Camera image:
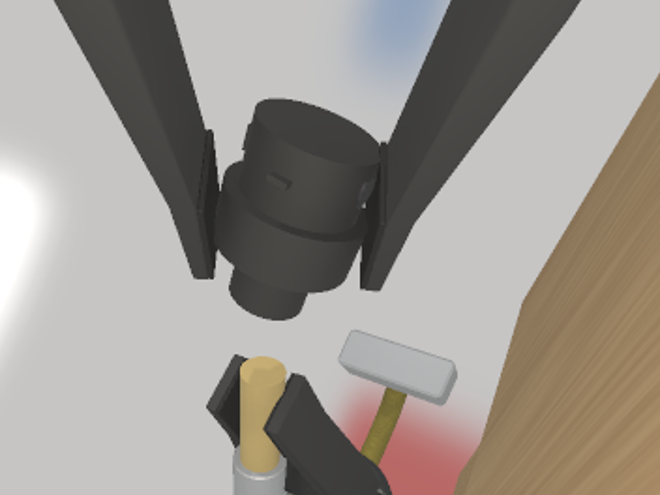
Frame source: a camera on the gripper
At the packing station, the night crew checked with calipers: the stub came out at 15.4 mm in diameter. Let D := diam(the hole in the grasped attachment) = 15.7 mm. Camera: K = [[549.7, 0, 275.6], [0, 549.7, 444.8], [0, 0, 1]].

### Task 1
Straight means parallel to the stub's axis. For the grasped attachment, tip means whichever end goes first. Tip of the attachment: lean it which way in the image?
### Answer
Right
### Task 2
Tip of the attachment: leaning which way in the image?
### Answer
Left
